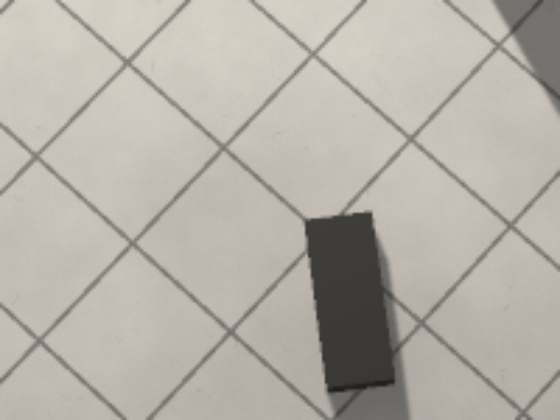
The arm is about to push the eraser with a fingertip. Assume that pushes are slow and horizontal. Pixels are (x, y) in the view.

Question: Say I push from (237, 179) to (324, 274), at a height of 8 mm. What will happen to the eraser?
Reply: It slides, and turns clockwise by about 20° (seen from above).
